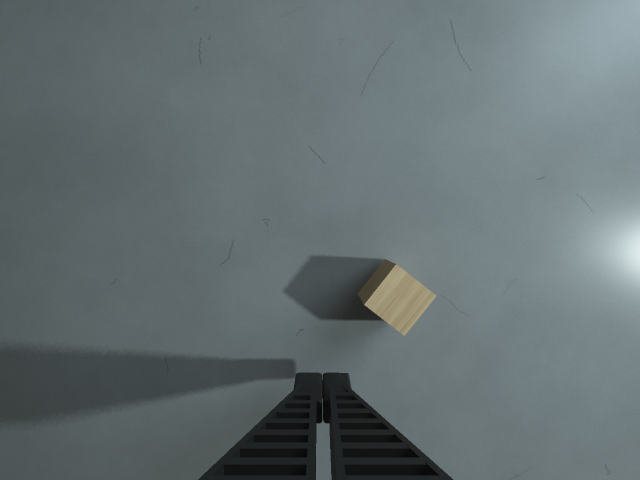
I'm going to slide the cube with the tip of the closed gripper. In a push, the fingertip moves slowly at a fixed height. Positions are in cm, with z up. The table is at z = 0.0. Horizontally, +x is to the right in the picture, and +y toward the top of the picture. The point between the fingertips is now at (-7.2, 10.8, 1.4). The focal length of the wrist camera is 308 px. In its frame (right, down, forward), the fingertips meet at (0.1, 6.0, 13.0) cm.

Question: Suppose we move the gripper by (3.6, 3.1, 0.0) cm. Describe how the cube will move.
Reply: It slides, and turns counterclockwise by about 40° (seen from above).

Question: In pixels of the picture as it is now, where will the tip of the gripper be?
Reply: (408, 308)

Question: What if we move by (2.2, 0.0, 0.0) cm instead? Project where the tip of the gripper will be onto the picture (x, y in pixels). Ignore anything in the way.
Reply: (374, 382)

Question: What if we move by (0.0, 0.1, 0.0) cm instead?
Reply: (322, 379)
